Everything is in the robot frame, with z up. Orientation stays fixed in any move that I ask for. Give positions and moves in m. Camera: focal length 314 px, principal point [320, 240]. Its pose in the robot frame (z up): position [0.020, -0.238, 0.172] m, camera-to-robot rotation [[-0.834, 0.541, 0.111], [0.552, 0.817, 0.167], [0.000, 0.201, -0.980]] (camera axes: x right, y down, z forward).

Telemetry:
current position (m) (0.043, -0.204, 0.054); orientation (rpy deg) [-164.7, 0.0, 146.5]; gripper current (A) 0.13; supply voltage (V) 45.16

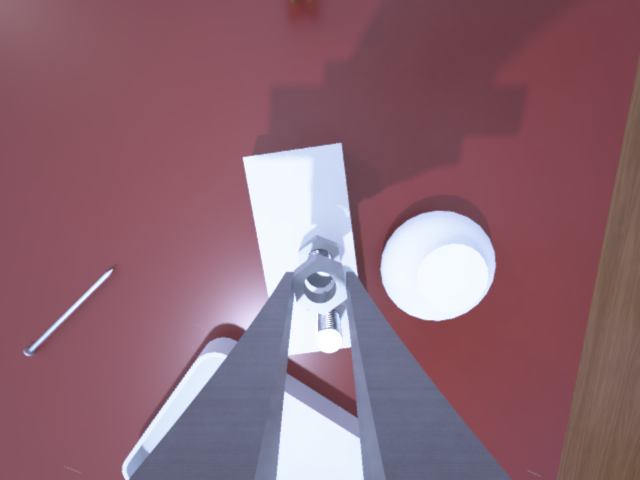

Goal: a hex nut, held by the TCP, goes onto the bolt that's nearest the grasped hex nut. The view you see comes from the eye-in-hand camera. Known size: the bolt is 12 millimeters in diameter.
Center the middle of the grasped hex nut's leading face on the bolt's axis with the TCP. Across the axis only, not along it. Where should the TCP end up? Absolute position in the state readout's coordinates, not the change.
(0.042, -0.205, 0.054)
